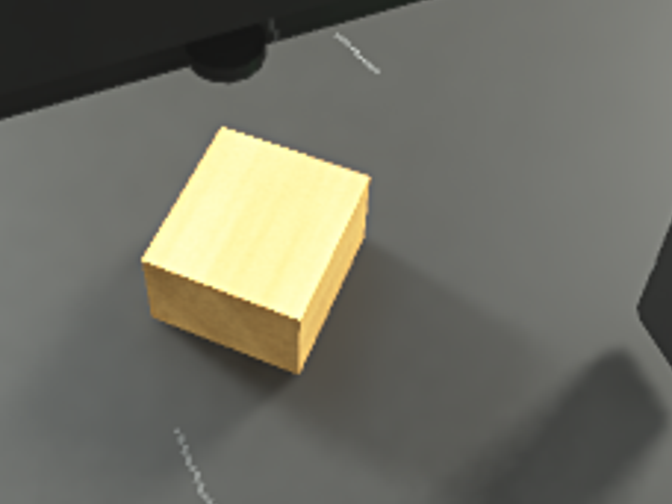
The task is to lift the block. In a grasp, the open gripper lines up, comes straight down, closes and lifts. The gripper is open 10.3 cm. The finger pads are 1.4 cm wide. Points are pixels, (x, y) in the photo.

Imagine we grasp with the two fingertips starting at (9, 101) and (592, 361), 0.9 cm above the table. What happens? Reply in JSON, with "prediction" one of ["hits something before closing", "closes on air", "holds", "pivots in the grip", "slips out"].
{"prediction": "holds"}
